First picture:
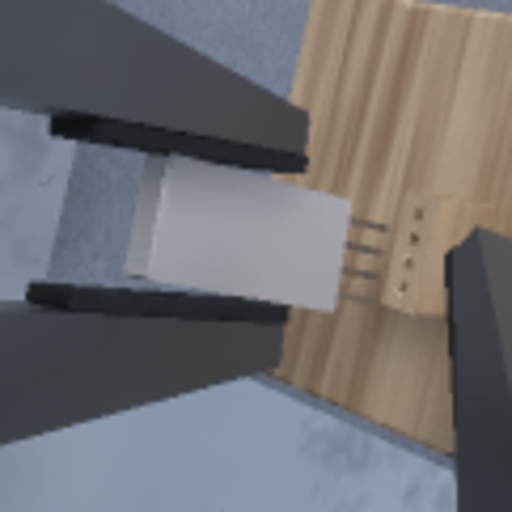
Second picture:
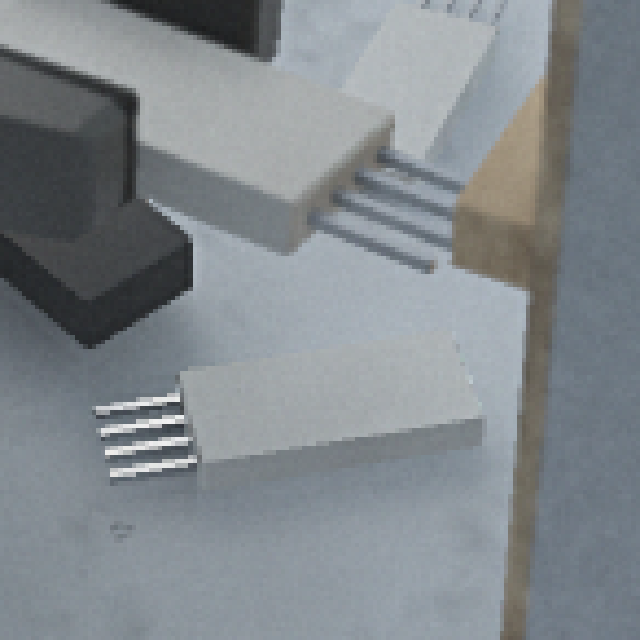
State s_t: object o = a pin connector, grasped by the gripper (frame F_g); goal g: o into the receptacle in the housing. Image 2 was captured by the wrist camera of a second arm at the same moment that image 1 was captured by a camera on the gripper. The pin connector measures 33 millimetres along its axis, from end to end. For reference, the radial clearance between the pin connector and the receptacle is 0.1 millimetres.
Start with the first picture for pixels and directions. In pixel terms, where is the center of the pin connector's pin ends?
(378, 265)

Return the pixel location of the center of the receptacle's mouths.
(410, 251)

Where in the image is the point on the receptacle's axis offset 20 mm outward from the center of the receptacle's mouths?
(274, 234)

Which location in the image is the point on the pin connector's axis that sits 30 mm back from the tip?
(167, 219)

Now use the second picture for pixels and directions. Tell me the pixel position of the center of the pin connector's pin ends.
(466, 231)

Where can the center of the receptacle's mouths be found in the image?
(498, 167)

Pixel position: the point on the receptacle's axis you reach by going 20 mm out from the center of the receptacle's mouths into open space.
(170, 61)

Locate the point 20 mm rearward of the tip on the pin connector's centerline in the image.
(153, 109)

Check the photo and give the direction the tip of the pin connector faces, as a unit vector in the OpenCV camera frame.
[0.86, 0.35, -0.37]

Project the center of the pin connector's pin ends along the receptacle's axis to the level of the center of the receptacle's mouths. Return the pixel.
(478, 236)

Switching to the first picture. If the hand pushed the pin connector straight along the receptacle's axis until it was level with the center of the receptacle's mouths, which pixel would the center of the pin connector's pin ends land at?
(383, 265)

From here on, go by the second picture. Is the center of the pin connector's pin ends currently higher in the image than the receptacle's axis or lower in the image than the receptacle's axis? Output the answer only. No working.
Lower

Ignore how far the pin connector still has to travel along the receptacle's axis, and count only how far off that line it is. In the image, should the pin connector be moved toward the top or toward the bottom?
Top

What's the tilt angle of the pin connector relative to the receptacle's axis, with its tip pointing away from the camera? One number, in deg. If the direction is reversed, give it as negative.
-2.7

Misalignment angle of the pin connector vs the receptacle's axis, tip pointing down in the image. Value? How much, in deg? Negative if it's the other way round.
2.8

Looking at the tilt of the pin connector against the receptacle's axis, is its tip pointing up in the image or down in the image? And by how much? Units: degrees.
Down, 2.8°

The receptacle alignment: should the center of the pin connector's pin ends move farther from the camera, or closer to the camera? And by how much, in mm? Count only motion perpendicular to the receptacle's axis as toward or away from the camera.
0 mm

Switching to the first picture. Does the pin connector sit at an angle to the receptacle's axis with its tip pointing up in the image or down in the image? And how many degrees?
Down, 3.8°

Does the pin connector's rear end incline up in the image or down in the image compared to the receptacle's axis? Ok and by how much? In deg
Up, 3.8°
